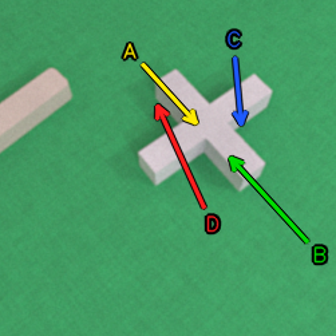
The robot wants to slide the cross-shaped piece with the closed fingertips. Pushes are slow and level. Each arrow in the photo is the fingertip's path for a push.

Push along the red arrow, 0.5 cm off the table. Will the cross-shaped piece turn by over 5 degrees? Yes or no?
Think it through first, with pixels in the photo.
The push goes from (203, 207) to (157, 106).
In the photo, it goes mostly up.
The center of mass is at (206, 128).
The push's line passes left of the center of mass.
Pushing up, left of the center of mass, turns it clockwise.
Answer: Yes
